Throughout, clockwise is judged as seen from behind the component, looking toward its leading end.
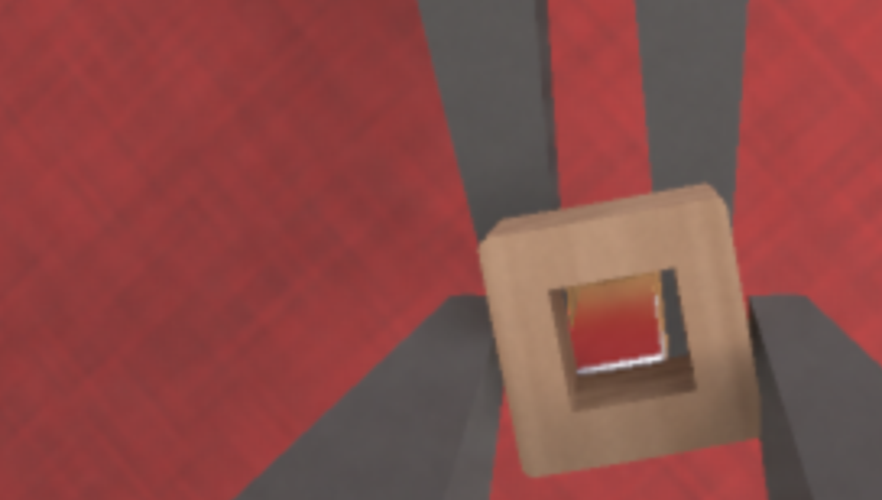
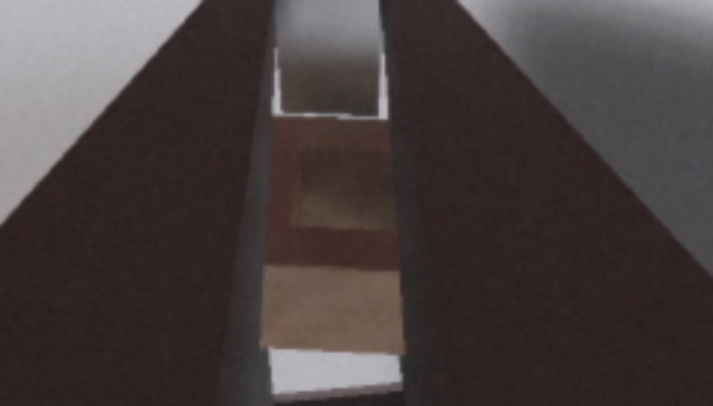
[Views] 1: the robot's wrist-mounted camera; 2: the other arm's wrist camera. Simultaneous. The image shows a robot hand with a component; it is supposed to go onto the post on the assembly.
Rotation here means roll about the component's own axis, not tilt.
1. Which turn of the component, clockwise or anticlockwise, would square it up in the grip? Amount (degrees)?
10° clockwise
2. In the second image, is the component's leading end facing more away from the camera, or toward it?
toward
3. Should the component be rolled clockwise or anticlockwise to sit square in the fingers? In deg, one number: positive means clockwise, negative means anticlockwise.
10
